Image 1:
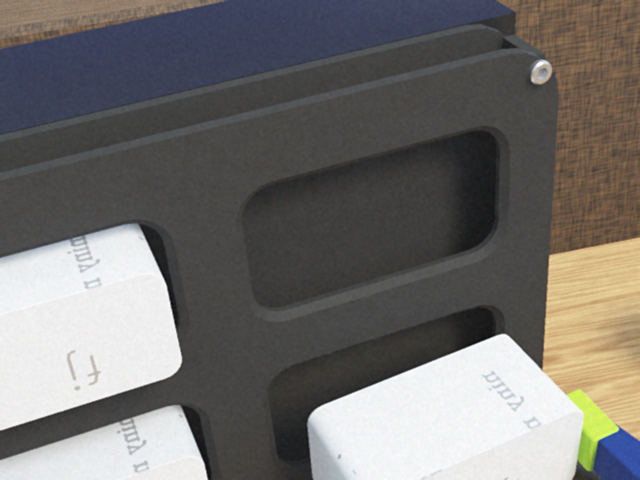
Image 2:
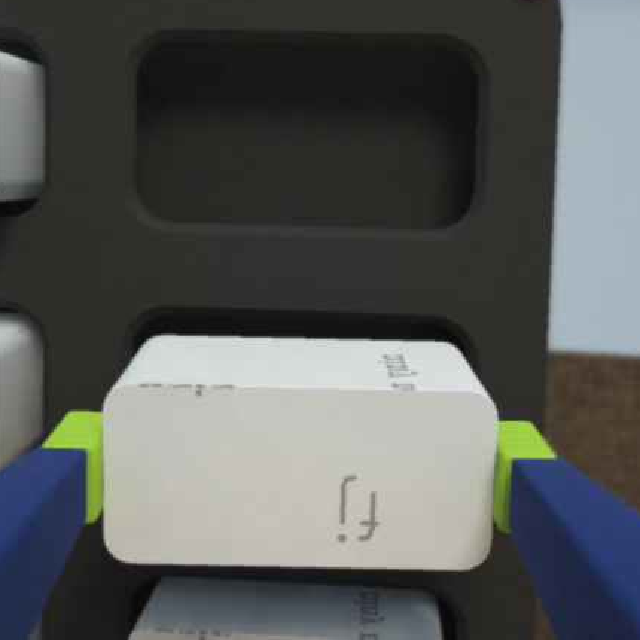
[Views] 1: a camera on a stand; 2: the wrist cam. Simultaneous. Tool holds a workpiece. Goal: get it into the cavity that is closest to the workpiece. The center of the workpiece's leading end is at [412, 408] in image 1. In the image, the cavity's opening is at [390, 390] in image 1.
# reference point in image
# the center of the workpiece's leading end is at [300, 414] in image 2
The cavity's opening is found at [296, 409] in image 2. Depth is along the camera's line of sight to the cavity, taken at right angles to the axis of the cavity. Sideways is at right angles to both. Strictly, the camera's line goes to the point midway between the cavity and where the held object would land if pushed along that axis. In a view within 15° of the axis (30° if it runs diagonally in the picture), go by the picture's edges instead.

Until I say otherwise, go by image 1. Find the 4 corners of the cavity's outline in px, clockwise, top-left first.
[267, 379], [499, 303], [497, 400], [281, 476]
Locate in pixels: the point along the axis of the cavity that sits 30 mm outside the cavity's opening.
[447, 474]
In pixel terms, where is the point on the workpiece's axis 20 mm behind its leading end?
[458, 466]
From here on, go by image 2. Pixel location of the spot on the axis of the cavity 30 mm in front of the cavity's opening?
[278, 460]
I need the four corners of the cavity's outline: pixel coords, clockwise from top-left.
[130, 313], [470, 326], [463, 506], [127, 490]
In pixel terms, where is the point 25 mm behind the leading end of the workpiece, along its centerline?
[299, 470]
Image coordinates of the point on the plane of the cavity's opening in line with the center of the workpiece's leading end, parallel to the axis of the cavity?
[304, 401]
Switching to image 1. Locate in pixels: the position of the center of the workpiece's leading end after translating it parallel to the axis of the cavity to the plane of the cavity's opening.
[395, 383]
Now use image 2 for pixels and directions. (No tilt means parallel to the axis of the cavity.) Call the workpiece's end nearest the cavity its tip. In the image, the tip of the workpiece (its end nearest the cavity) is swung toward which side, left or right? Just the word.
left
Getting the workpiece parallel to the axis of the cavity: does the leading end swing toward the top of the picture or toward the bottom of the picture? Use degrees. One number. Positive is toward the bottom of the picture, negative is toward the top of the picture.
4
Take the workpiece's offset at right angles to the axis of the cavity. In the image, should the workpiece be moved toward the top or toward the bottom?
Bottom
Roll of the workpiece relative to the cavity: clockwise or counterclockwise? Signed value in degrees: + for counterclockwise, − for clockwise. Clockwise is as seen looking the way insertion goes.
0
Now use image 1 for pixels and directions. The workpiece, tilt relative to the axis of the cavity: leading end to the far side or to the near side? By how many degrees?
near side, 5°
